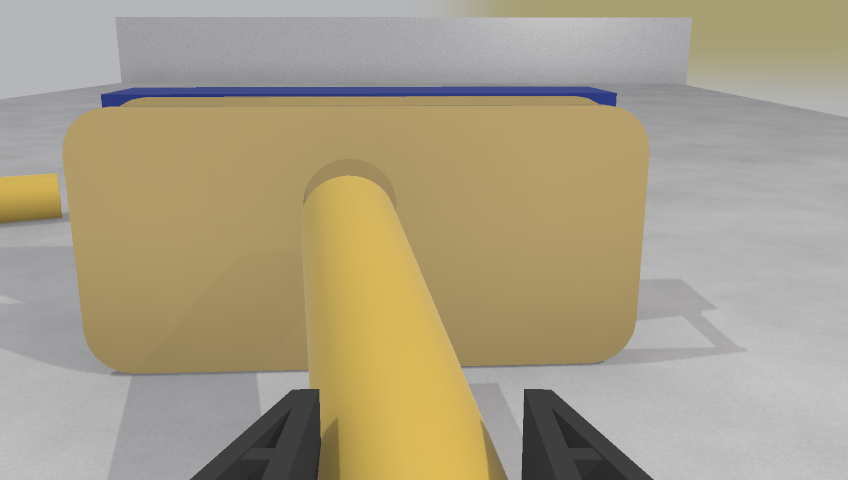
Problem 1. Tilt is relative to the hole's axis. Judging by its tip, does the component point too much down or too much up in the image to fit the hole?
up

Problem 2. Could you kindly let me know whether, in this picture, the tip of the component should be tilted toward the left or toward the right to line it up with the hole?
The tip should be tilted toward the right.

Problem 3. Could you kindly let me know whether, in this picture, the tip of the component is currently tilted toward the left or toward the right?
The tip is tilted toward the left.

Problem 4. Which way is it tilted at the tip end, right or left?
left
